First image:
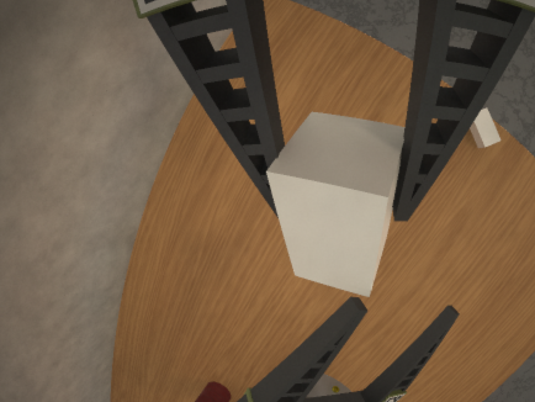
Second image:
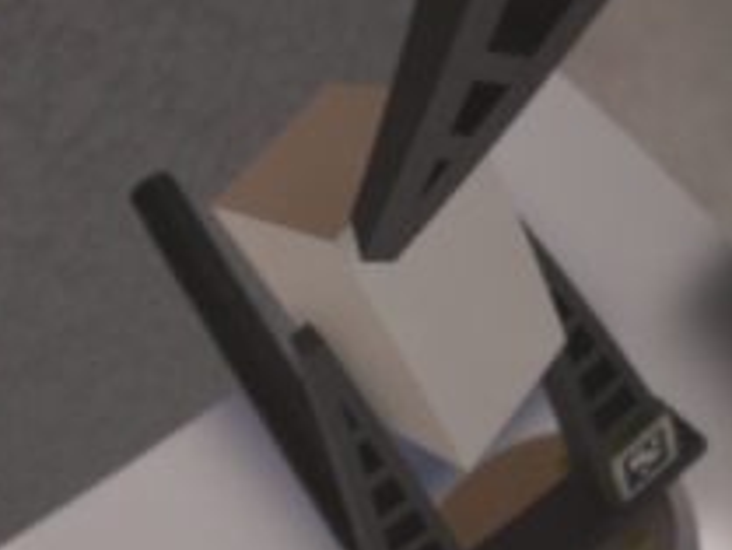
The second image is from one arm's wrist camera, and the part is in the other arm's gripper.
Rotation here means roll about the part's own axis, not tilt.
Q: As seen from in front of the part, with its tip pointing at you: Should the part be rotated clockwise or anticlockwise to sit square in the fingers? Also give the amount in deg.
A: 17° clockwise
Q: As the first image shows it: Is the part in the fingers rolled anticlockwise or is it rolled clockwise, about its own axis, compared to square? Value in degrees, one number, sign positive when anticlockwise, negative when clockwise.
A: -17
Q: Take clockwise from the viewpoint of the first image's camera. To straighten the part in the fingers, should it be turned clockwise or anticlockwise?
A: Anticlockwise
